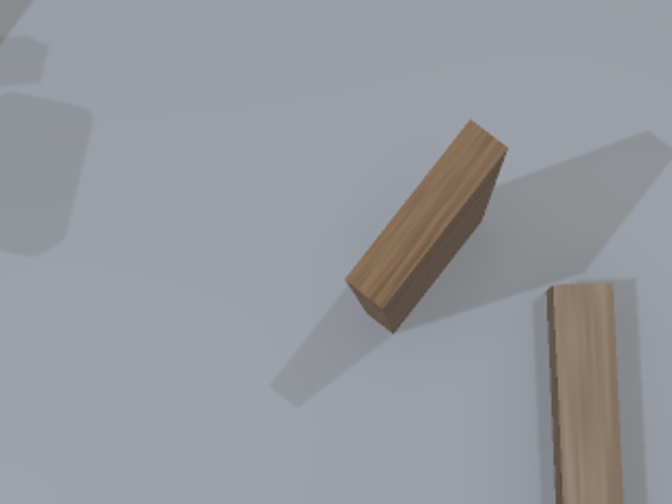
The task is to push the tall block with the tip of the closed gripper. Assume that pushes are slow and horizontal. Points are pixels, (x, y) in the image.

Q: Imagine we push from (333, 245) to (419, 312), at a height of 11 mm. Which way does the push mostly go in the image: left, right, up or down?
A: right

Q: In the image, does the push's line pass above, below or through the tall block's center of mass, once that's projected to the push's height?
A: Below it

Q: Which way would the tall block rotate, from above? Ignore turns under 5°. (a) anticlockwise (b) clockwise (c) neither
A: a
